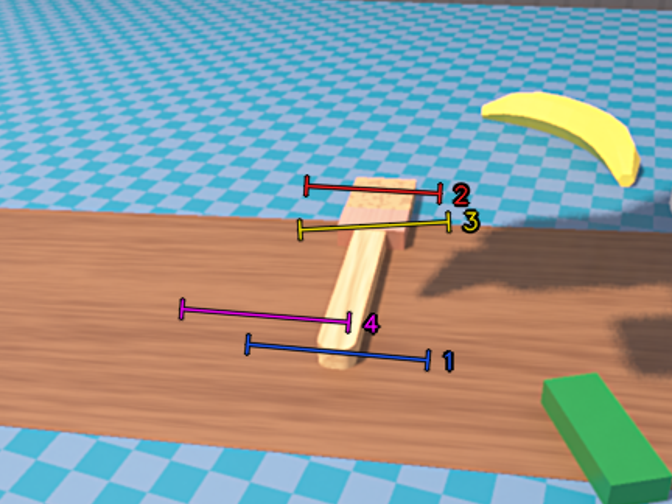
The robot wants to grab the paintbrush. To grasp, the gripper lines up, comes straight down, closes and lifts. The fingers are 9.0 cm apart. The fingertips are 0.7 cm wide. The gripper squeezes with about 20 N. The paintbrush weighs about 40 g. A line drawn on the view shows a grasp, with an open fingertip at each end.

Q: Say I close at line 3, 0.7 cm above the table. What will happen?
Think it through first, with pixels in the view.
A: Open fingertips: (300, 229) and (448, 222)
Way in: clear.
The fingers overlap it by 0.6 cm from their tips.
Width at the pads: 4.1 cm
Once gripped, the pads press on it about 15° from head-on.
Weight: about 40 g
Center of mass: (369, 243), 1.9 cm horizontally from the middle of where it's gripped
The pads can hold that.
Answer: It's held firmly, and lifts cleanly.
